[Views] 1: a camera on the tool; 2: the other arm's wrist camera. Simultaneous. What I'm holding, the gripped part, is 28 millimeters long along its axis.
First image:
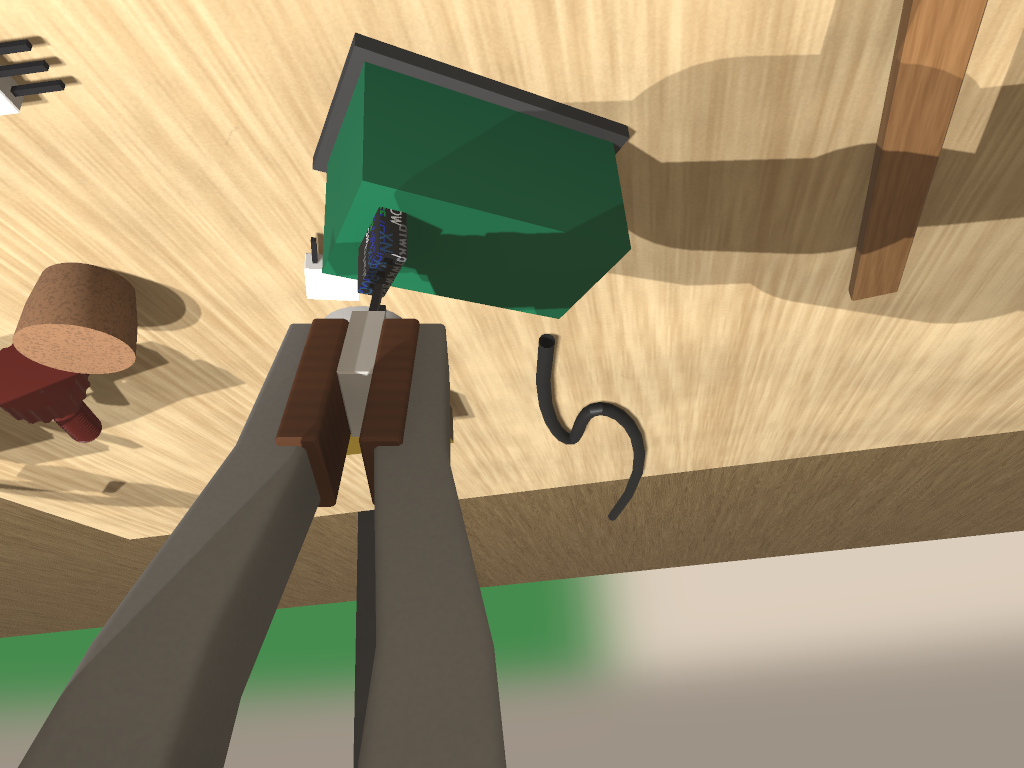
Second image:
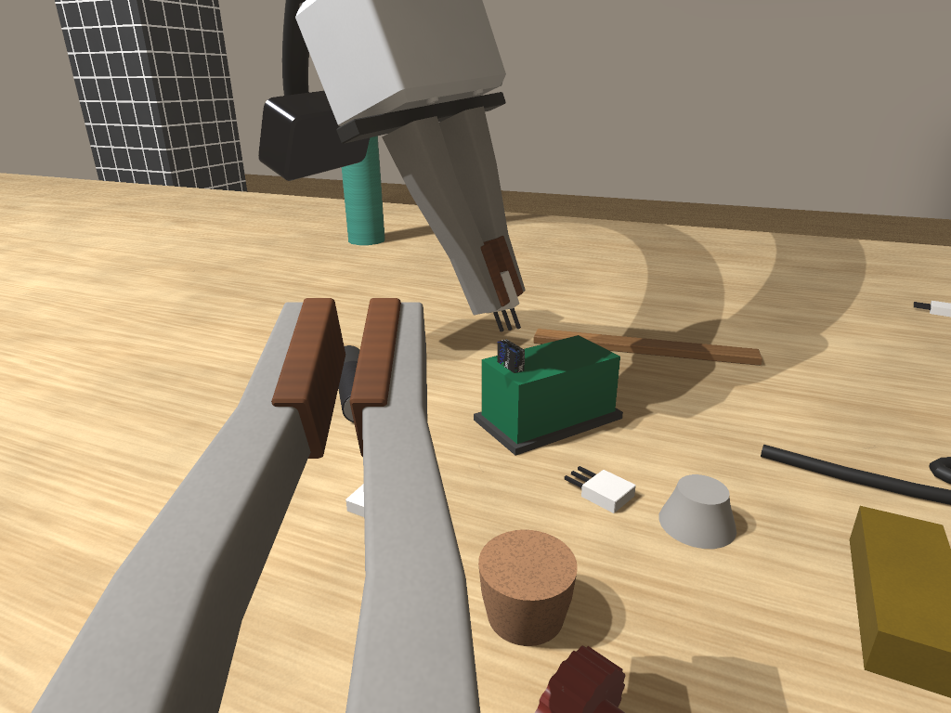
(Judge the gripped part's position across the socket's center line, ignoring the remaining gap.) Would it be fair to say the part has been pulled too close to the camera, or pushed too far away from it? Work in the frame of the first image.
pulled

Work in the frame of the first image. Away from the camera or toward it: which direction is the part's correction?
Away from the camera.

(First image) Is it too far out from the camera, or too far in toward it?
Too far in toward the camera, 0.7 mm.

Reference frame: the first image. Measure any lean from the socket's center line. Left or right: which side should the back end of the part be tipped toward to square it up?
Right

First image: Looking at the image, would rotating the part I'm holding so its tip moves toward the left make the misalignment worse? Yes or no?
No

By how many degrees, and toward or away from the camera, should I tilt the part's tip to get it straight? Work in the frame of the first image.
20 degrees, toward the camera.

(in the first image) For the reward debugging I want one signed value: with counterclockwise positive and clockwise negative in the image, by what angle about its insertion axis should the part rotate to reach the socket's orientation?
-26°

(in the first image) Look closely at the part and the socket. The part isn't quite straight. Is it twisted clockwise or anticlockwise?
anticlockwise
